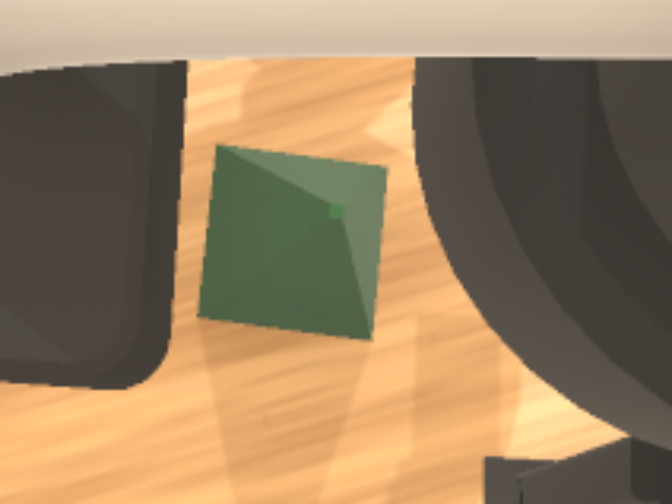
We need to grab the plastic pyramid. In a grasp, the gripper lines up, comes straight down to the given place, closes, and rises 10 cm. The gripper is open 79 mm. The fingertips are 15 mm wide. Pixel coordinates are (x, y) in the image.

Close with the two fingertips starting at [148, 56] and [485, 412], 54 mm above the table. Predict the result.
It's held firmly, and lifts cleanly.
